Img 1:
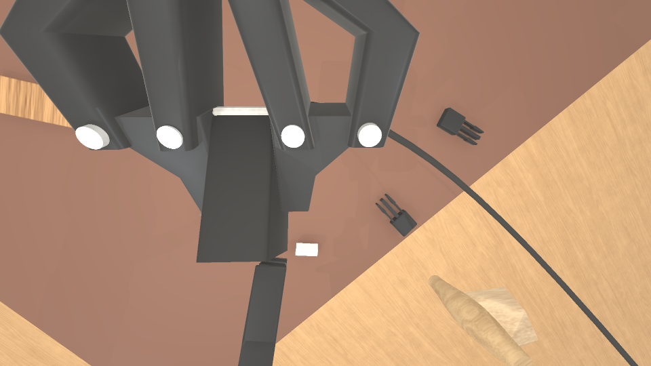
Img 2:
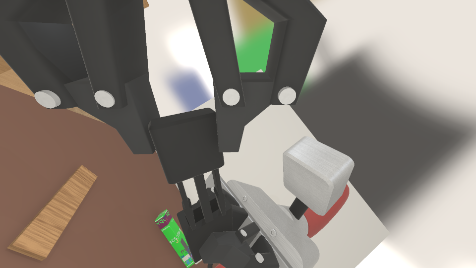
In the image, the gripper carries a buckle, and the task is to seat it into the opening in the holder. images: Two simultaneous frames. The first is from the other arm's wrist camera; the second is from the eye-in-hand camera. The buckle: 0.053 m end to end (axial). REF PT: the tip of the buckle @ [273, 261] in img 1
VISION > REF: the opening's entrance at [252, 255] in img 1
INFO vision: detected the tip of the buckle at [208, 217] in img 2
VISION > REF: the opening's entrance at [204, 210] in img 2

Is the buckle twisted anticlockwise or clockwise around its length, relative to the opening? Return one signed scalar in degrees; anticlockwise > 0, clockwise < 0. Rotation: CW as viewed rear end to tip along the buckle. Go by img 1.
-8
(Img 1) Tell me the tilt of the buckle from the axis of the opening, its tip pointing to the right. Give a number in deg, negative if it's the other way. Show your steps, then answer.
Tip at [273, 261]
20 mm back along its center line: [259, 354]
If it were straight, that would be at [270, 354]
The difference has a component of 11.6 px to the left
At about 4.63 px/mm, that's 11.6 / 4.63 = 2.5 mm
Its rear end leans asin(2.5 / 20) = 7° that way, so its tip points to the right
Answer: 7
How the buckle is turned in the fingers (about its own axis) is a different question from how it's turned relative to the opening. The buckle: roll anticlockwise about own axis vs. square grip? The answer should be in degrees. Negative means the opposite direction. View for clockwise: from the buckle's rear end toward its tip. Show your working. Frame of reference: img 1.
Across its tip, its midline runs from [260, 260] to [287, 263]
Square in the fingers, that would run from [261, 261] to [285, 262]
So it's rolled about 25° anticlockwise
Answer: 25
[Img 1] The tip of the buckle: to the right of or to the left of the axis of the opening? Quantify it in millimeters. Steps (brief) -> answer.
Tip at [273, 261], opening at [252, 255]
Gap along the axis ≈ 1.7 mm
Pushed straight in, it lands at [274, 254]
Its miss has a component of 22.0 px to the right
Scale that way ≈ 4.2 px/mm
Offset = 22.0 / 4.2 = 5.2 mm
Answer: 5.2 mm right
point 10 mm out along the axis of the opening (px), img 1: [249, 299]
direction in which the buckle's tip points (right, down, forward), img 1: [0.11, -0.97, 0.22]
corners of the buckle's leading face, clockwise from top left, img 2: [189, 219], [221, 205], [226, 214], [192, 230]
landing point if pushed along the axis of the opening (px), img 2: [208, 218]
